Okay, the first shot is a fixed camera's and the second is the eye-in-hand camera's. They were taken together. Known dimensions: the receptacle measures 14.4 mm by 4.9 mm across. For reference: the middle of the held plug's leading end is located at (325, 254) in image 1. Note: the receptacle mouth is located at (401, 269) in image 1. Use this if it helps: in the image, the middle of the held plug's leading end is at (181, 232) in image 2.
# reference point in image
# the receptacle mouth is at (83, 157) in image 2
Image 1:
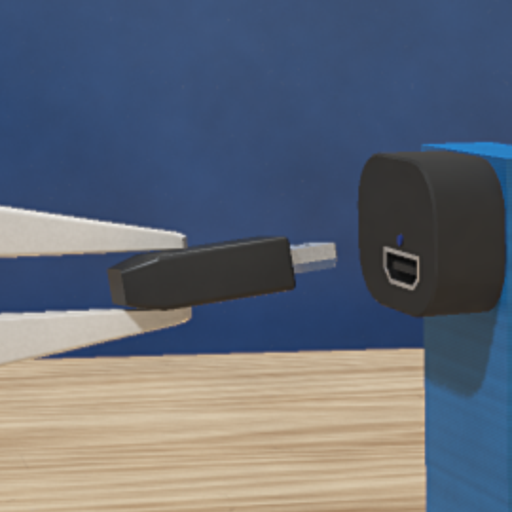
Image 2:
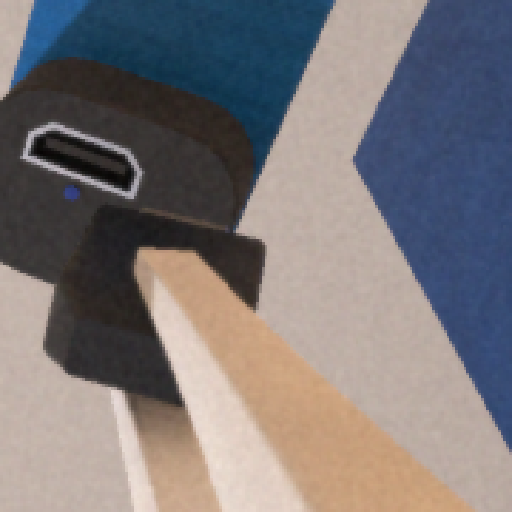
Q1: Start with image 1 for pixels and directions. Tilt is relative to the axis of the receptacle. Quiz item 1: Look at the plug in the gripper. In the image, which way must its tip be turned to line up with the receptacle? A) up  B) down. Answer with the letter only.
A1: B
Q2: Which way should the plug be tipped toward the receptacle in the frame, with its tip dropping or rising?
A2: dropping
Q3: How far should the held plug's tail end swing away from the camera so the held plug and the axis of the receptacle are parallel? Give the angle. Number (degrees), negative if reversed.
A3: -4
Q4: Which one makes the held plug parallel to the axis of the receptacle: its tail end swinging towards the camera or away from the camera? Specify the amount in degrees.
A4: towards, 4°
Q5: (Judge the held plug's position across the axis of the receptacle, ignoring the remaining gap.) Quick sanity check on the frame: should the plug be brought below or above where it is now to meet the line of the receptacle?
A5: Below
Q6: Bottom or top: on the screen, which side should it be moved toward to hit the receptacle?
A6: bottom
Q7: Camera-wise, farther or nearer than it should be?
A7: Farther
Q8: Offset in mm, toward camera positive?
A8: -15 mm
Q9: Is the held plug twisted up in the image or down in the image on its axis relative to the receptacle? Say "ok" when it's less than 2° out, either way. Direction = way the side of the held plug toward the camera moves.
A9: up
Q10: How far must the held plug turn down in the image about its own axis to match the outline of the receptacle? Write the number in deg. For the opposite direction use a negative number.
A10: 7
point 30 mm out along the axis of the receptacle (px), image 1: (240, 279)
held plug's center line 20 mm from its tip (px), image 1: (220, 271)
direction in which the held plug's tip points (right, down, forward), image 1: [0.89, -0.17, 0.42]
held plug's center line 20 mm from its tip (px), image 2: (160, 292)
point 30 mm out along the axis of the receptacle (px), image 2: (13, 248)
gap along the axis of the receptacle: 8 mm
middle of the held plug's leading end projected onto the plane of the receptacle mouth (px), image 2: (194, 207)
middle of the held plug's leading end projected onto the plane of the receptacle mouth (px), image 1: (368, 252)
